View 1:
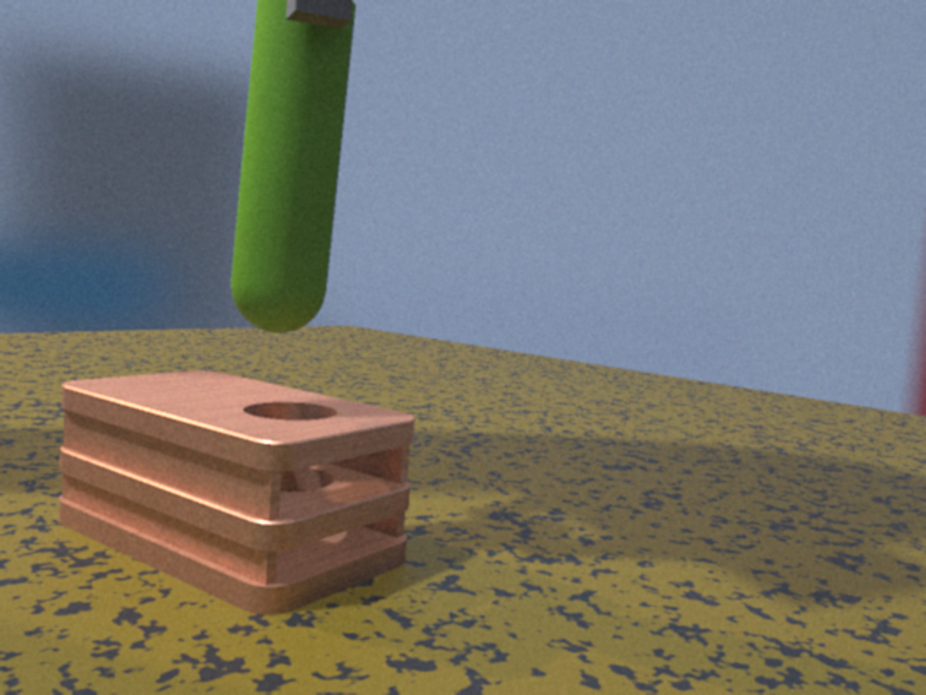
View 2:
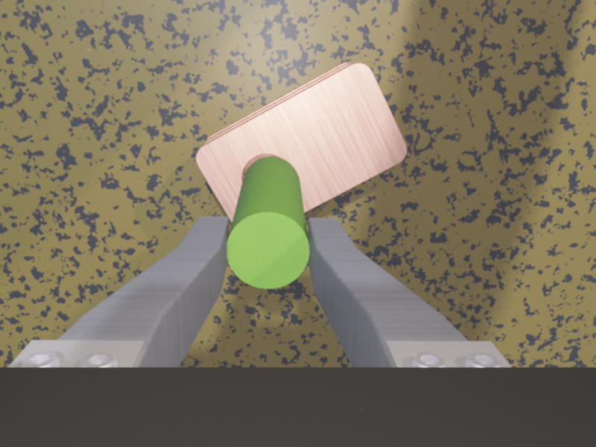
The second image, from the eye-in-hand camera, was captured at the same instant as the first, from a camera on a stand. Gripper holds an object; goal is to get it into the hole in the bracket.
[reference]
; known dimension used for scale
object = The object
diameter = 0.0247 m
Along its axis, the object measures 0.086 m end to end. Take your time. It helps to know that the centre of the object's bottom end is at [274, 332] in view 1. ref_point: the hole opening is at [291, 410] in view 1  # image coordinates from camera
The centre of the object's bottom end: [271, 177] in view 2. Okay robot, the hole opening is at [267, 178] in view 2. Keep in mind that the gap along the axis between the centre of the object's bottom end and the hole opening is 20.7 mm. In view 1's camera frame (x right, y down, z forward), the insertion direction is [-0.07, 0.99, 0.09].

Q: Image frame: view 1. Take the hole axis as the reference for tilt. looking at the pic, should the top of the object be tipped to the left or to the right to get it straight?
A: left

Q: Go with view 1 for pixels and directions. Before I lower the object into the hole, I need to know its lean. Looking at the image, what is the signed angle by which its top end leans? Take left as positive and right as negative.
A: -3°

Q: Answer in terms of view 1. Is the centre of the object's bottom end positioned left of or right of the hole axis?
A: left

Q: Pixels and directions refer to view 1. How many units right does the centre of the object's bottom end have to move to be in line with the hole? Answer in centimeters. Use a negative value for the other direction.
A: 0.53

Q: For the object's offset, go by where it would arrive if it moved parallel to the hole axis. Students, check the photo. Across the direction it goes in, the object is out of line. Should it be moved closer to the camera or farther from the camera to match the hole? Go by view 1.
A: Closer

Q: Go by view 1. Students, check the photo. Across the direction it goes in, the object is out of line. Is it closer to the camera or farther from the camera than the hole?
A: Farther
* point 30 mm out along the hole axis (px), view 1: [297, 298]
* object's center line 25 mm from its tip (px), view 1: [284, 237]
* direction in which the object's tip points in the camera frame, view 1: [-0.12, 0.99, 0.09]
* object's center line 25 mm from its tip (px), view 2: [270, 193]
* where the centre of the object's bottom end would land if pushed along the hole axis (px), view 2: [271, 168]
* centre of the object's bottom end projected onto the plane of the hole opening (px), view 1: [270, 409]
